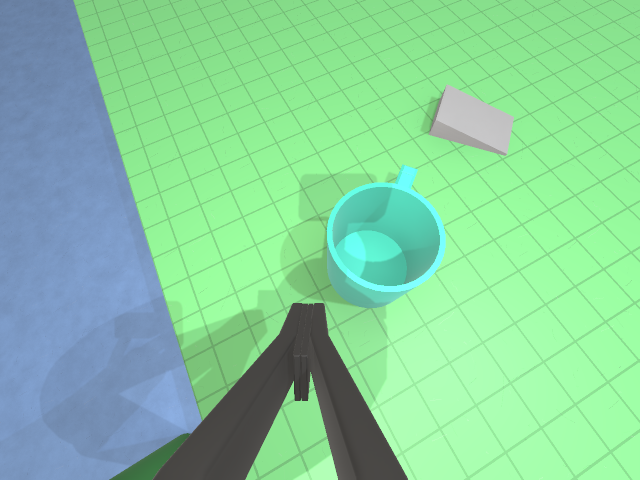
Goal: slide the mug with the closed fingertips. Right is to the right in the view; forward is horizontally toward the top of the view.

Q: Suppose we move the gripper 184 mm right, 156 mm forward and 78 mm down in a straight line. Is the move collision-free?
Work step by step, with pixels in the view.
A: Path of the gripper's tip: (308, 320) to (506, 158)
Height above the table: 94 mm to 16 mm
After 37 mm, a finger hits the mug at (370, 288).
Answer: No.
